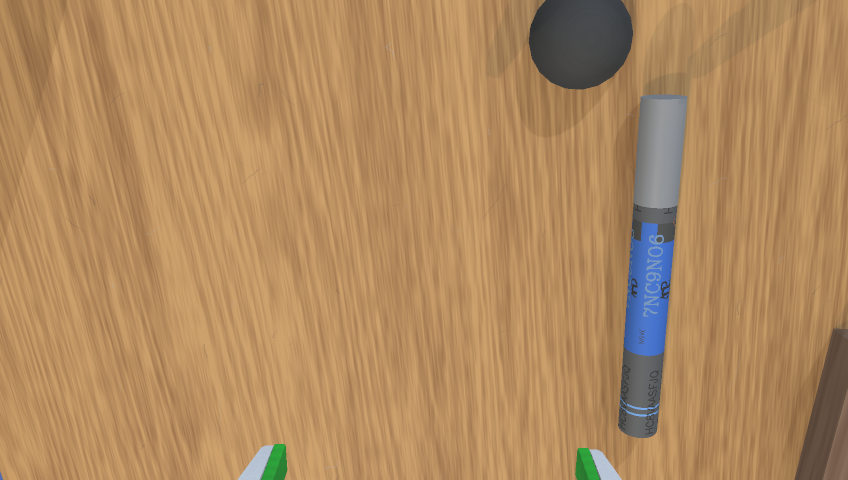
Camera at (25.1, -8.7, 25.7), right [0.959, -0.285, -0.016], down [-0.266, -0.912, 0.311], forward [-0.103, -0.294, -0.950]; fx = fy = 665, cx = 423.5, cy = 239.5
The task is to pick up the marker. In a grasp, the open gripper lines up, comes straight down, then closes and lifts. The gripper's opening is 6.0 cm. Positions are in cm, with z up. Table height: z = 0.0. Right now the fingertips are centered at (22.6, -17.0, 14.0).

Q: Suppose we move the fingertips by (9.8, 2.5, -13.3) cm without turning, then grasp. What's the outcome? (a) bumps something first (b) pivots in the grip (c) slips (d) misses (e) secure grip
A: e

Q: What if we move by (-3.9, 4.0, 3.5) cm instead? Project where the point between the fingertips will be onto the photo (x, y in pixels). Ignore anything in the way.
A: (98, 449)

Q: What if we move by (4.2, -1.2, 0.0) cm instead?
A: (644, 458)
